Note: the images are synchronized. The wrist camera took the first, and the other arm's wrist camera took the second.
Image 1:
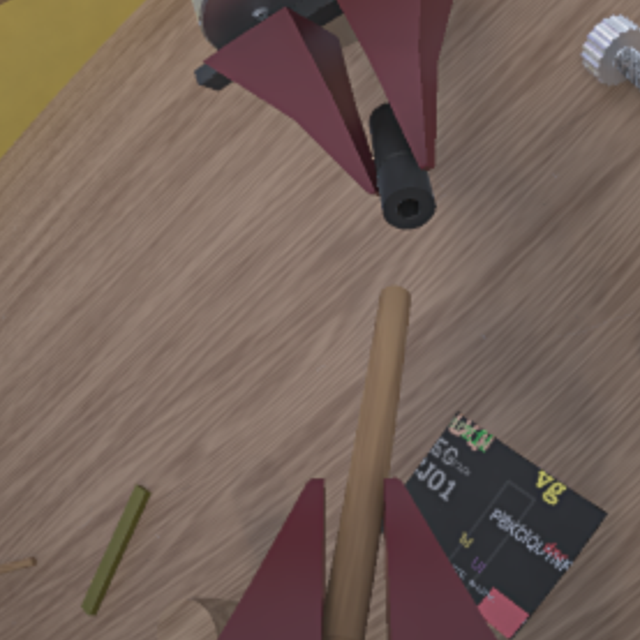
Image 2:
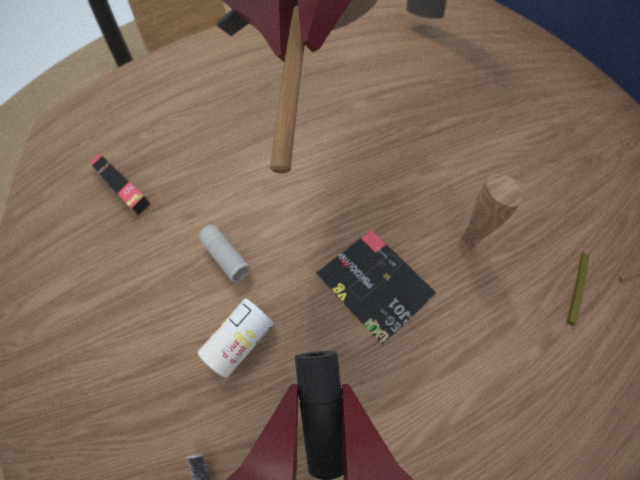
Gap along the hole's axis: 51.5 mm
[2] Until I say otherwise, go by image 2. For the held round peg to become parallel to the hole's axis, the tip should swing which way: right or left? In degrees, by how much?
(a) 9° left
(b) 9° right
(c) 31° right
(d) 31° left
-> b
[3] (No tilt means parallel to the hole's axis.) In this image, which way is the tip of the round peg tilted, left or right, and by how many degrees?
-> Left, 9 degrees
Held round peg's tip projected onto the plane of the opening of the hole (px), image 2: [296, 370]
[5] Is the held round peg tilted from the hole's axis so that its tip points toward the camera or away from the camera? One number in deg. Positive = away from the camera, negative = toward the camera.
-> 8
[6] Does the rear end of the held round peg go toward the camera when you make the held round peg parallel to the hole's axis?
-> No
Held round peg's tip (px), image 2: [280, 171]
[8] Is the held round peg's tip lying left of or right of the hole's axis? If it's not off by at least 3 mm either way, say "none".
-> Left
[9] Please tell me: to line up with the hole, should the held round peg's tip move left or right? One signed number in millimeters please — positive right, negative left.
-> 5.9
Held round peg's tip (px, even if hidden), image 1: [395, 294]
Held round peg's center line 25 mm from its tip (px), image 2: [289, 93]
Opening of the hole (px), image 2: [316, 354]
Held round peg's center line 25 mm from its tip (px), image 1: [379, 407]
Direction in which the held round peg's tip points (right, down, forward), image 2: [-0.07, 0.99, -0.10]
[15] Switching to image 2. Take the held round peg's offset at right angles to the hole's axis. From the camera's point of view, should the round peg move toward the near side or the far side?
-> Toward the far side.
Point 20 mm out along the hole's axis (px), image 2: [310, 292]
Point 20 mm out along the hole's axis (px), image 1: [420, 262]
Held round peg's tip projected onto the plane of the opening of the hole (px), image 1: [371, 136]
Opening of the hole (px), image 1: [409, 209]
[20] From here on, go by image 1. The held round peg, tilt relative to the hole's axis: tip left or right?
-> Right
